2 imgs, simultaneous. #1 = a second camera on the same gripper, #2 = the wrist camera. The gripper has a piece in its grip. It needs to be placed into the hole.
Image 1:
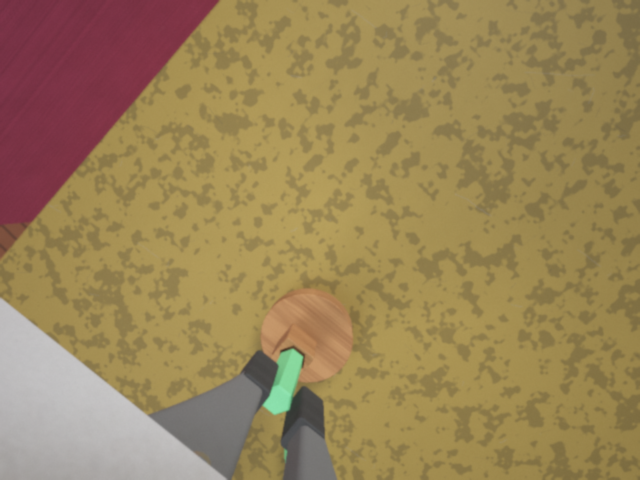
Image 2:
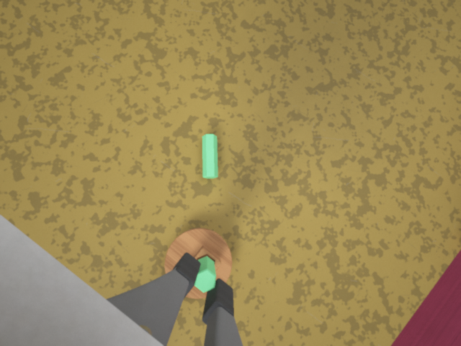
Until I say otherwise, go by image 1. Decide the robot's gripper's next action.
It's lined up and straight, so guide it straight in.
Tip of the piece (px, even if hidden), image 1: (291, 360)
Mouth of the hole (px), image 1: (291, 359)
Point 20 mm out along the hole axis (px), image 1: (284, 381)
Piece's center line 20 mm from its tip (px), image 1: (283, 381)
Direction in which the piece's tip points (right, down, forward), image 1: [0.08, -0.09, 0.99]
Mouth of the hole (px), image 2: (205, 264)
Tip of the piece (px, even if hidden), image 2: (205, 265)
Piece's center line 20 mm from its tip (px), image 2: (205, 273)
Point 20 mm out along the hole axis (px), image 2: (205, 271)
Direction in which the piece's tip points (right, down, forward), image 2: [-0.10, 0.13, 0.99]
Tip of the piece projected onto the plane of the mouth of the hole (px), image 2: (205, 264)
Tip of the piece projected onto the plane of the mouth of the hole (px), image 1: (291, 358)
